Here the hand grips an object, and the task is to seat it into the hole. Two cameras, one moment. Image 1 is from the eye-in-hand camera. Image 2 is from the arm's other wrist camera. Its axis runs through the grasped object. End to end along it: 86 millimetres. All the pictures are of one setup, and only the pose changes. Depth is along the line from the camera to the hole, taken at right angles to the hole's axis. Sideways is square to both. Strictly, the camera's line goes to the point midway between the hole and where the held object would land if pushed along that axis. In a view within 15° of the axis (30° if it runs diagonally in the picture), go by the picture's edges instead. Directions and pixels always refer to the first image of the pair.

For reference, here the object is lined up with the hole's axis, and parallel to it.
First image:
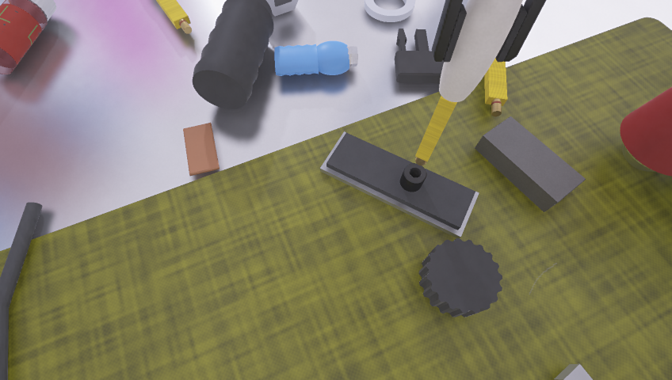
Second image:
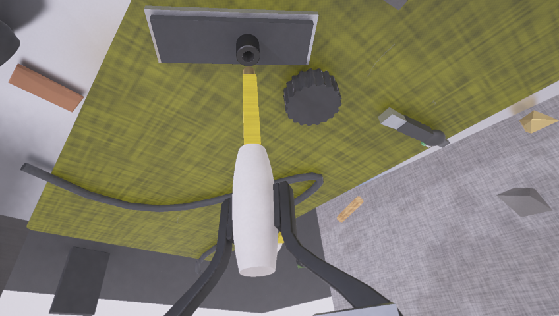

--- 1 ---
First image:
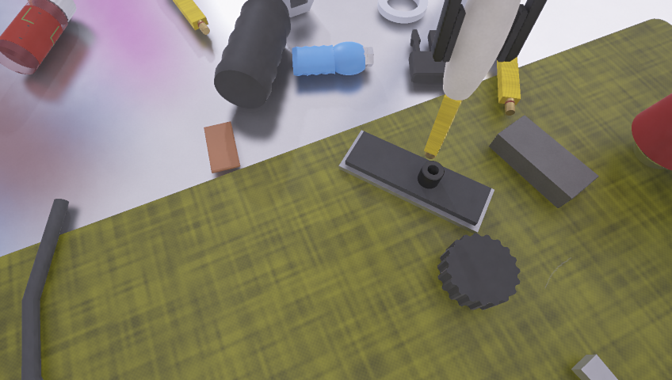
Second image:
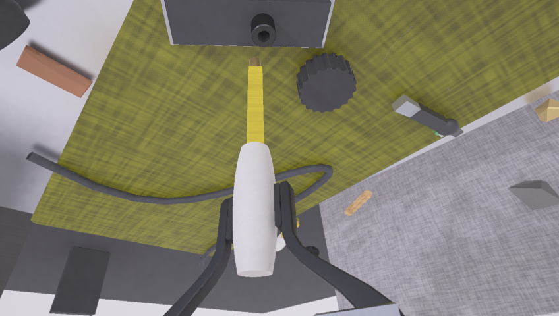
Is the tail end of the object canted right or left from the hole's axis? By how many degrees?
left, 2°
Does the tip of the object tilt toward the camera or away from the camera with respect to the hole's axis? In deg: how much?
away, 5°
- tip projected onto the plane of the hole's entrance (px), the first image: (422, 170)
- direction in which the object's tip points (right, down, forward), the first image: [0.07, 0.38, 0.92]

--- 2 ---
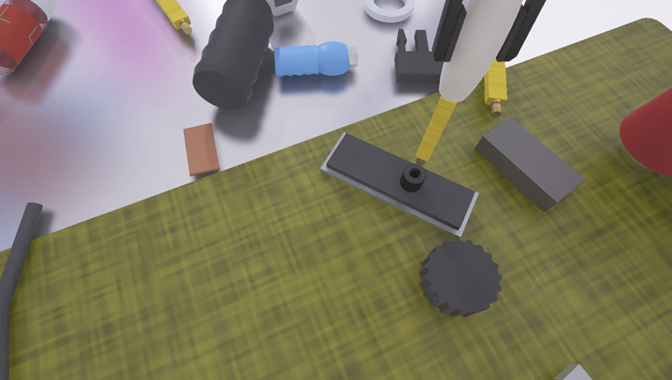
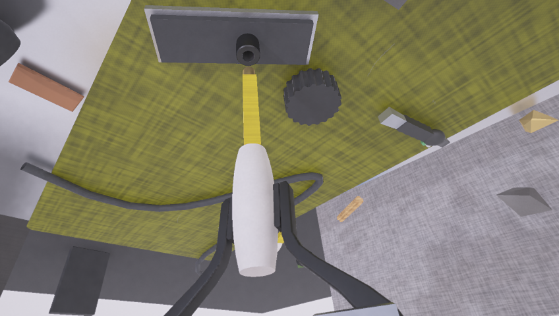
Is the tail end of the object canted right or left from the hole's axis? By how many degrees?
0°
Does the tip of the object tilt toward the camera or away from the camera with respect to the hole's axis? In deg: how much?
0°
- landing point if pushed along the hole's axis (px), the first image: (415, 173)
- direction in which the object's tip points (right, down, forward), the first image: [0.00, 0.44, 0.90]
